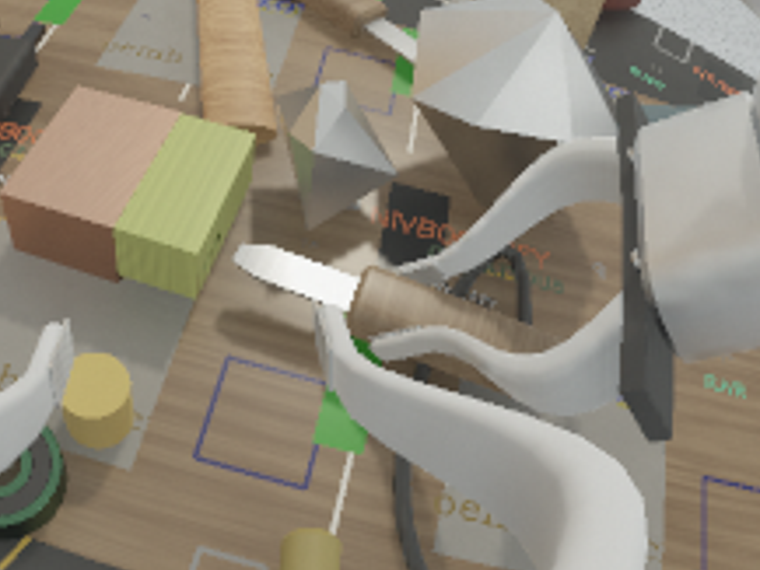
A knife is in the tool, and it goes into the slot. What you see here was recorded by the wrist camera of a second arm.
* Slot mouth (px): [212, 250]
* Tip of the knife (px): [236, 252]
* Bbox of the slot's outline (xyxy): [203, 226, 221, 274]
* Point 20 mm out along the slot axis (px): [275, 270]
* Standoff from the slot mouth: 7.6 mm
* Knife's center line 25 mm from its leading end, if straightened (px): [317, 278]
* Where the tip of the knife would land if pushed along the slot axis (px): [212, 245]
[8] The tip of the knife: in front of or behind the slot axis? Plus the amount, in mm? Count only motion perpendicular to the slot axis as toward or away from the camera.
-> Hard to tell from this view: probably between 12.0 mm in front and 11.0 mm behind. I'd look again from closer, or from another side.
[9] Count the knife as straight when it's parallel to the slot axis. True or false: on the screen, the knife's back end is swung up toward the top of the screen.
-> False
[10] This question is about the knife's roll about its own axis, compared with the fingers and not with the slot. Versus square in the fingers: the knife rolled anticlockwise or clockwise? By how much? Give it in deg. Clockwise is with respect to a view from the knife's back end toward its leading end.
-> Can't tell exactly from this view: somewhere between 29° clockwise and 11° anticlockwise. I'd look again from closer, or from another side.
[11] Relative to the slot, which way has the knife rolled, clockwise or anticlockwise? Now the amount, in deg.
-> Can't tell exactly from this view: somewhere between 11° clockwise and 29° anticlockwise. I'd look again from closer, or from another side.
